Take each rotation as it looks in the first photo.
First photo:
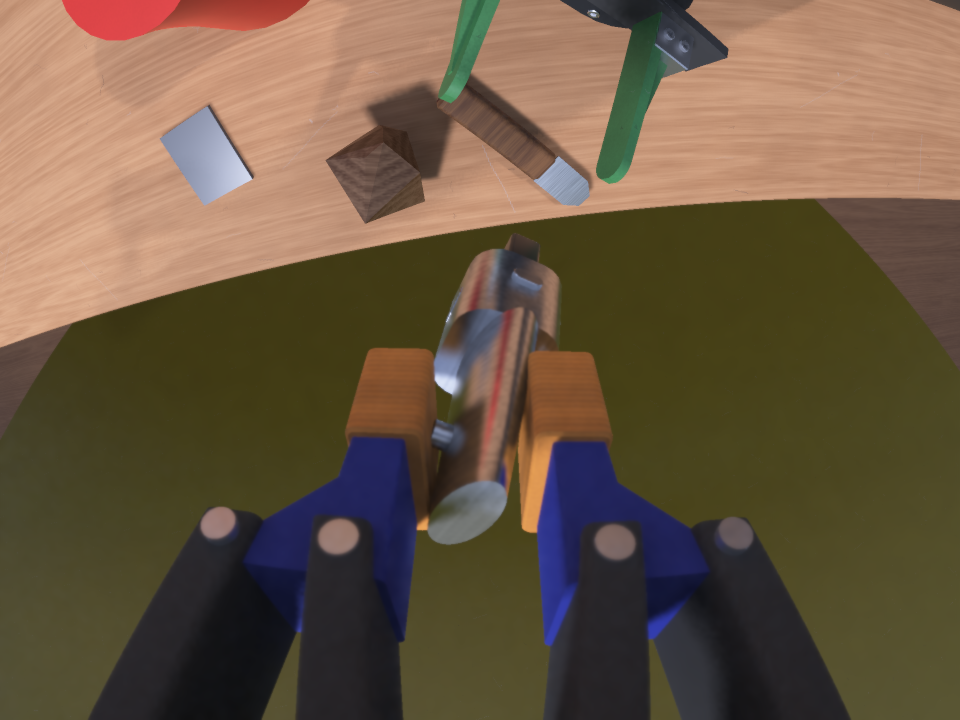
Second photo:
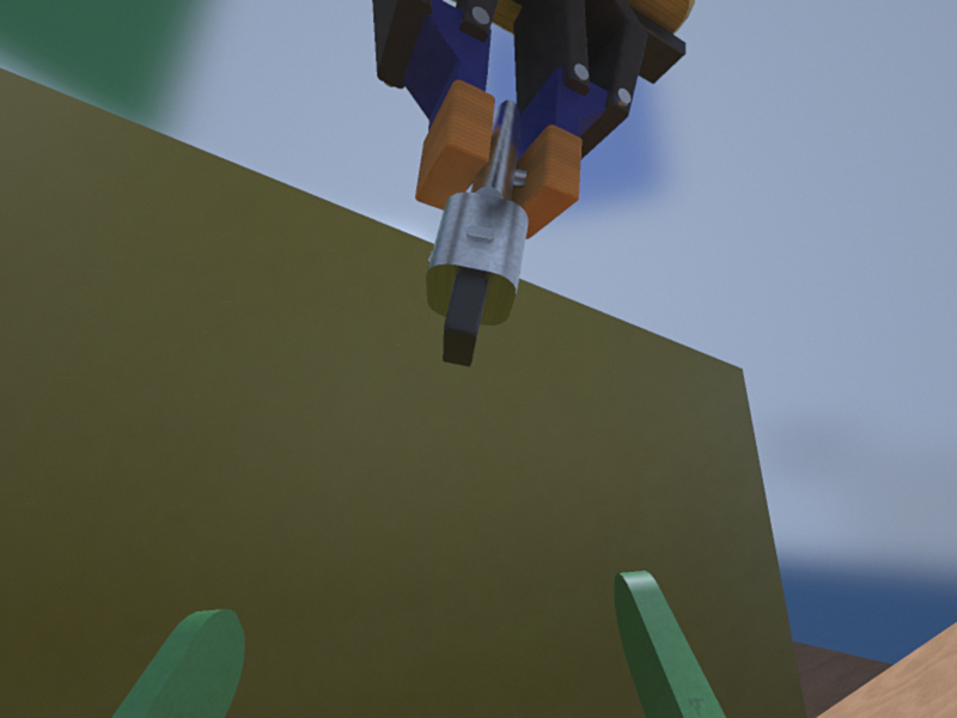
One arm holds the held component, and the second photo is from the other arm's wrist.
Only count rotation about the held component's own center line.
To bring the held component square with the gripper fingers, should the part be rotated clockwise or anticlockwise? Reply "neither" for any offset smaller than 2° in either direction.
Anticlockwise

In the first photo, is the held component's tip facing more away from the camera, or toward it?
Away

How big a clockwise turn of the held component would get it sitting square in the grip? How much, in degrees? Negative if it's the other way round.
-21
